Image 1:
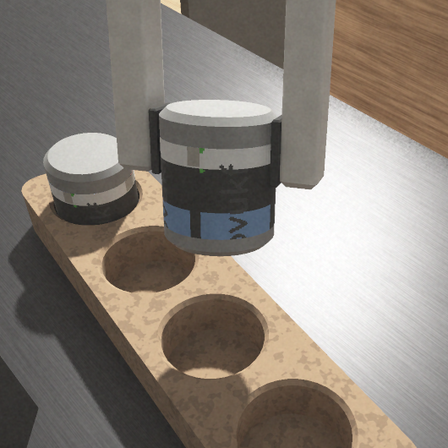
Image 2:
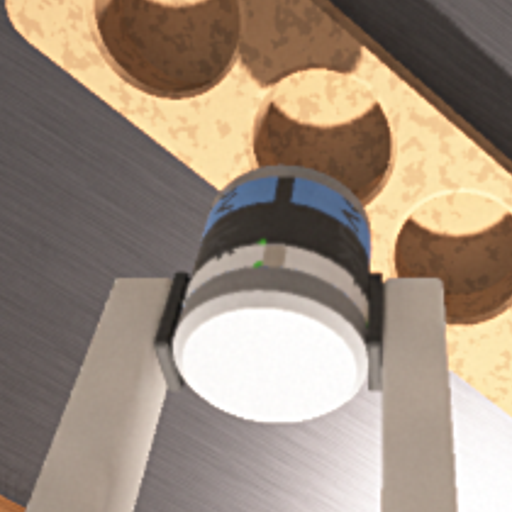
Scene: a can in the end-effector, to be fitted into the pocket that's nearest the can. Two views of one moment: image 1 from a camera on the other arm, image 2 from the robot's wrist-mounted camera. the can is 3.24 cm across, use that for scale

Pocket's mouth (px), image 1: (213, 334)
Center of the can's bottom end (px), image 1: (219, 238)
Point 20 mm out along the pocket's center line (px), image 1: (210, 291)
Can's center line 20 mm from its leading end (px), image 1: (219, 172)
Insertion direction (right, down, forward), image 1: [-0.05, 0.70, 0.71]
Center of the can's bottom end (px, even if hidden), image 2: (291, 227)
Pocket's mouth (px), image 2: (320, 144)
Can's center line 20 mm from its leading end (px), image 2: (281, 295)
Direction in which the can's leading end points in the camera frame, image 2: [0.00, -0.71, 0.71]
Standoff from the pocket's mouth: 33.6 mm
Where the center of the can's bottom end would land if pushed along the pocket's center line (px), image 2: (319, 183)
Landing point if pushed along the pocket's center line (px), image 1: (223, 313)
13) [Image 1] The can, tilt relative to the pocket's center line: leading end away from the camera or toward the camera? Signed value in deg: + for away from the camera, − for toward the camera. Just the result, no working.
-20
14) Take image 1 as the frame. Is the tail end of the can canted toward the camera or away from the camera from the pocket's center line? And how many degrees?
Away, 20°
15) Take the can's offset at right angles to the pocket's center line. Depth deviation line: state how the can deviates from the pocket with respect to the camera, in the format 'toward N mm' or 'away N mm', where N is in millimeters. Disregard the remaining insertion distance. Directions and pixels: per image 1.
away 8.7 mm
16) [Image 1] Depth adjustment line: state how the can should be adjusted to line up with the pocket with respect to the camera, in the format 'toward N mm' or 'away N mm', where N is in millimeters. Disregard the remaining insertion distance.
toward 8.7 mm
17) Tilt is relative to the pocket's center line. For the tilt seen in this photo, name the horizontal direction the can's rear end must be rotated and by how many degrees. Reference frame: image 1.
Left, 3°
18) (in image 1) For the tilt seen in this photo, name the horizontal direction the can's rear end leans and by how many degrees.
Right, 3°
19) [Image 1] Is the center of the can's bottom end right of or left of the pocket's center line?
Right
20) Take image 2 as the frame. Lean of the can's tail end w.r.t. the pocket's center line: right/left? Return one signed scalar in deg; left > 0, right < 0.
-5
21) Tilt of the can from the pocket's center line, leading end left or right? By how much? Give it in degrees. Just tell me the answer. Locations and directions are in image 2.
Left, 5°
